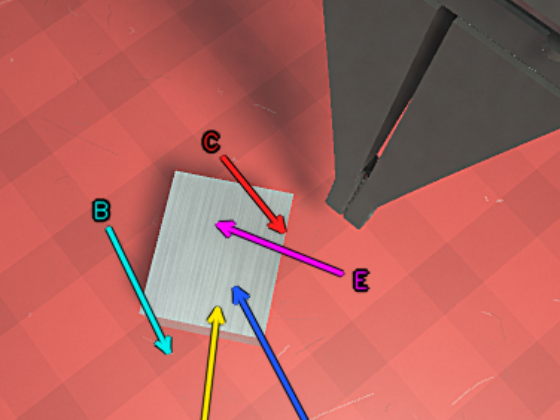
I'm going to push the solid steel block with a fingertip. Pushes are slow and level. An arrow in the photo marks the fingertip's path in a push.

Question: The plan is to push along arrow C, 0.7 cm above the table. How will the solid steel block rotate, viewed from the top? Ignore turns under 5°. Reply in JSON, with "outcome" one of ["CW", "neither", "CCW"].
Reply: {"outcome": "CW"}

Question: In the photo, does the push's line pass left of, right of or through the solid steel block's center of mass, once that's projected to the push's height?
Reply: Right of it

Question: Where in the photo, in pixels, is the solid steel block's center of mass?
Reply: [220, 263]

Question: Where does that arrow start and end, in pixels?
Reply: From [223, 157] to [282, 230]
